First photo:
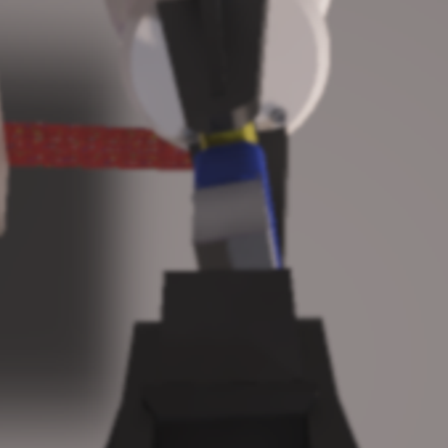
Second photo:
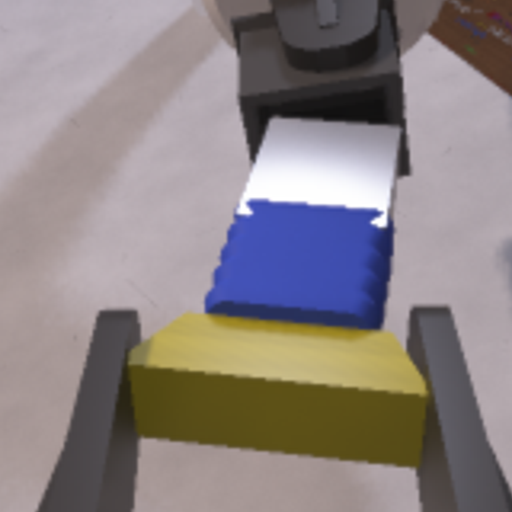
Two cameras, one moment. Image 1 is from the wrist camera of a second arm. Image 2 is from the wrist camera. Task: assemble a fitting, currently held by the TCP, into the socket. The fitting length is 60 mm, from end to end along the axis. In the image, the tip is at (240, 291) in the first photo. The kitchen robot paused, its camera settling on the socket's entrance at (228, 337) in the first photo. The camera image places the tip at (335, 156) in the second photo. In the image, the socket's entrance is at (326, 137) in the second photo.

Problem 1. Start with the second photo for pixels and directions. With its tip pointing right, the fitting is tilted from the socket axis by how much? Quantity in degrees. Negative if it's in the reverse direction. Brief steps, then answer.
Tip at (335, 156)
50 mm back along its center line: (285, 359)
If it were straight, that would be at (354, 353)
The difference has a component of 69.5 px left
At about 7.97 px/mm, that's 69.5 / 7.97 = 8.7 mm
Its tail end leans asin(8.7 / 50) = 10° that way, so its tip points right
Answer: 10

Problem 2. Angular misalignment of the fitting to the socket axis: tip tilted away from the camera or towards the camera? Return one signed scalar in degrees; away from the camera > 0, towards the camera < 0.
-1

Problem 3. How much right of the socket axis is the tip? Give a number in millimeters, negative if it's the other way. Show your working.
Tip at (335, 156), socket at (326, 137)
Gap along the axis ≈ 10.9 mm
Pushed straight in, it lands at (332, 124)
Its miss has a component of 6.7 px right
Scale that way ≈ 5.99 px/mm
Offset = 6.7 / 5.99 = 1.1 mm
Answer: 1.1

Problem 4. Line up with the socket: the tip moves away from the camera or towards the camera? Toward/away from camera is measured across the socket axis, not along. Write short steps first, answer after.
The second photo: tip at (335, 156), socket at (326, 137)
The first photo: tip at (240, 291), socket at (228, 337)
Let g be the gap along the axis, d the offset away from the second photo's camera, and s the offset to the right in the second photo
s ≈ 1.1 mm
In the second photo it looks 3.1 mm out along the axis: 0.47 g + 0.88 d - 0.01 s = 3.1
In the first photo it looks 7.8 mm out along the axis: 0.63 g - 0.04 d + 0.77 s = 7.8
Solving: g = 10.9 mm, d = -2.3 mm
Answer: Away

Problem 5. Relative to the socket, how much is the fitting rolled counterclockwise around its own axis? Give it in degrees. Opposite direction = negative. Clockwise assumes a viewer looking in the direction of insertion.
-9
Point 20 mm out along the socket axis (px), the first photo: (227, 266)
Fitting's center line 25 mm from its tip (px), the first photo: (237, 233)
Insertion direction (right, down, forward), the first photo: [0.01, 0.65, -0.76]
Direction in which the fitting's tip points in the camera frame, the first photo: [0.01, 0.51, -0.86]
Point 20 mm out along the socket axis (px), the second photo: (332, 199)
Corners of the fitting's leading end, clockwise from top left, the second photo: (275, 117), (398, 126), (393, 194), (275, 184)
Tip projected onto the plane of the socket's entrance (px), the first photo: (242, 331)

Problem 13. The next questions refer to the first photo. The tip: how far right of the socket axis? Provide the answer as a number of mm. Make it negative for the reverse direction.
2.2

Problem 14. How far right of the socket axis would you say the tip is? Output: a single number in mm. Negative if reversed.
2.2

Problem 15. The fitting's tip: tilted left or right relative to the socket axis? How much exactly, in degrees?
0°

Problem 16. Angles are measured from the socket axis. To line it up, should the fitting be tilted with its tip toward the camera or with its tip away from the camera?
Tilt it 10° with its tip away from the camera.
